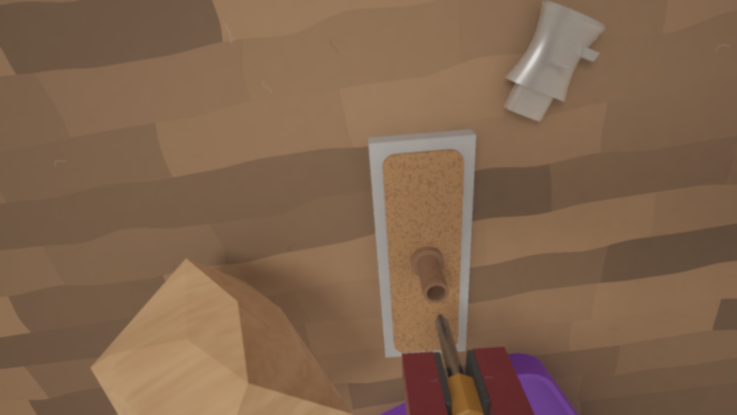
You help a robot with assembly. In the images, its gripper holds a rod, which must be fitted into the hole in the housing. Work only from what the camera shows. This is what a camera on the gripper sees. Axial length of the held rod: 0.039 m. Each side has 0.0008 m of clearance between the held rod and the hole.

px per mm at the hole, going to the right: 2.9
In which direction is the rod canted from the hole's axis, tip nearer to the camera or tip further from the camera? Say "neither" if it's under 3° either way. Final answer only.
neither
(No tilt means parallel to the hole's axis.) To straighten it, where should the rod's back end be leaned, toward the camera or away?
It should be leaned toward the camera.
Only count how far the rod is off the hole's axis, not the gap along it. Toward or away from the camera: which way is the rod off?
Away from the camera
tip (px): (440, 317)
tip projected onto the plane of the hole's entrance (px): (439, 314)
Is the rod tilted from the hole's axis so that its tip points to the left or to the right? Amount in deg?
0°
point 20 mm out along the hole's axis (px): (448, 335)
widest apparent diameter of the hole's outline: 19 px
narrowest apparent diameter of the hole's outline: 15 px
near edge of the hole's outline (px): (434, 285)
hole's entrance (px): (436, 293)
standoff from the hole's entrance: 1.6 mm
